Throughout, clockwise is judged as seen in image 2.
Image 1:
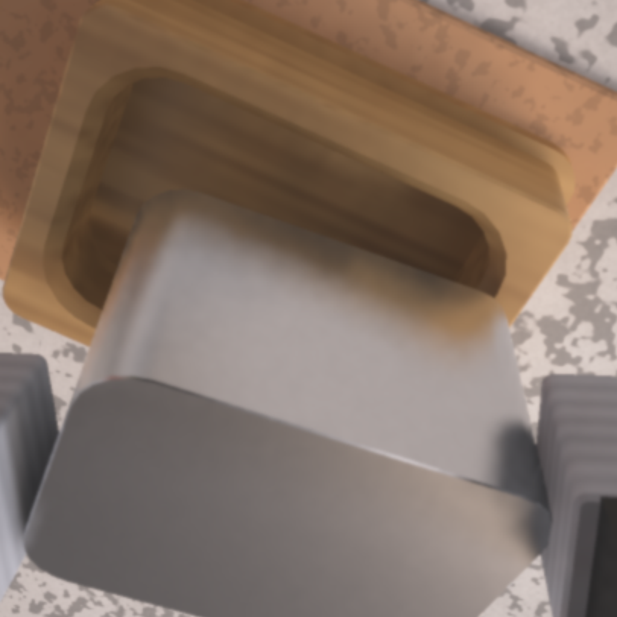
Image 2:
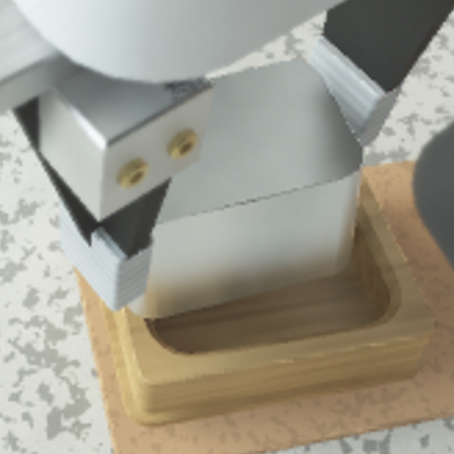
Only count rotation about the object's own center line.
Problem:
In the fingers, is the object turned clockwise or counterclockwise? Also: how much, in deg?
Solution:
clockwise, 25°

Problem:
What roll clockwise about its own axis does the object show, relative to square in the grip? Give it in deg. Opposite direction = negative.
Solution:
+25
